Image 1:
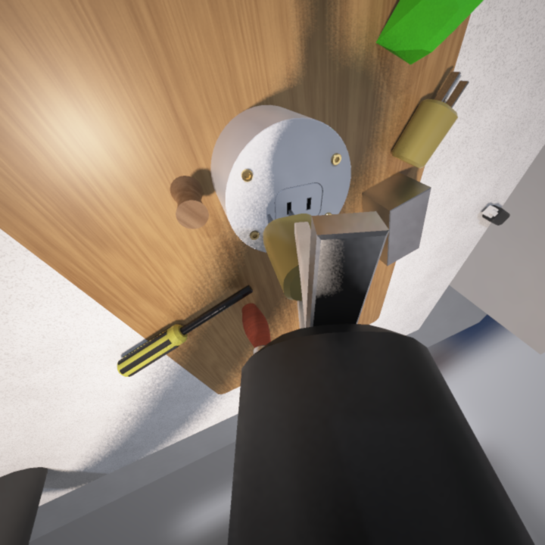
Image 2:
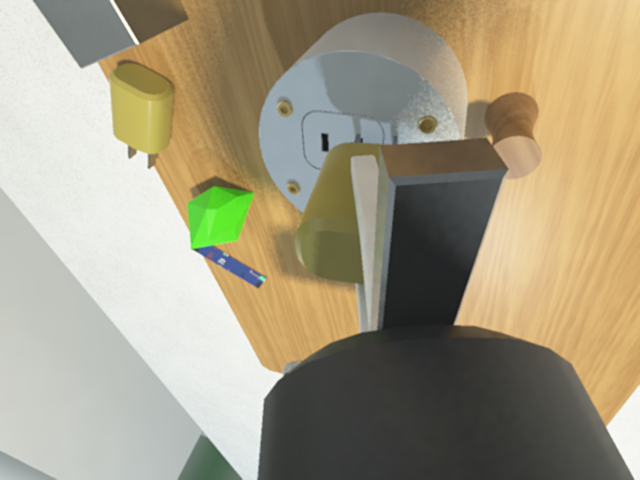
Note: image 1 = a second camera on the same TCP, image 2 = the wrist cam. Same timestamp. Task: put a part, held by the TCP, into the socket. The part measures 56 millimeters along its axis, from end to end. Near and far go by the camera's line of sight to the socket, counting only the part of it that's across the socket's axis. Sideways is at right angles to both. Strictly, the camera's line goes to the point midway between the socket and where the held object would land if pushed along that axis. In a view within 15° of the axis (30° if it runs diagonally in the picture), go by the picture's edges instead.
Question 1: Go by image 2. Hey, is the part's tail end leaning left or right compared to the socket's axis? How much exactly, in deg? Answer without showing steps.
Right, 5°
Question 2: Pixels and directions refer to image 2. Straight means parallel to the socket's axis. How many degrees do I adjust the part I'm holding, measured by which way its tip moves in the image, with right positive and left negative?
5°
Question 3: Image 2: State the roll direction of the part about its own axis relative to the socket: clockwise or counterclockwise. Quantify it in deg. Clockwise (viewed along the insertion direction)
Counterclockwise, 1°
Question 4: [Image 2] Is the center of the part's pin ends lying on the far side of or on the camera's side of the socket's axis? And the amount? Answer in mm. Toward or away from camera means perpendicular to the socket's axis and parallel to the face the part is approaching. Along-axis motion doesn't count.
Camera's side, 7.7 mm
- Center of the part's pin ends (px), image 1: x=279, y=216
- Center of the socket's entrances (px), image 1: x=299, y=206
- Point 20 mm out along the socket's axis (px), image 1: x=315, y=222
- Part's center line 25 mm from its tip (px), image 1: x=293, y=240
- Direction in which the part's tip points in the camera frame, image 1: [-0.28, -0.66, 0.70]
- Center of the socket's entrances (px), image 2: x=341, y=145
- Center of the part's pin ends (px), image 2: x=376, y=142
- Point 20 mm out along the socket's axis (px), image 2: x=325, y=175
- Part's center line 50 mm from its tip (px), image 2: x=353, y=242
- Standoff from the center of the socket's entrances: 0.8 mm
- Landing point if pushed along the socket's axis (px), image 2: x=377, y=141
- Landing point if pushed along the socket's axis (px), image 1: x=278, y=215
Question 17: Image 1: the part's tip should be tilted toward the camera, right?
yes
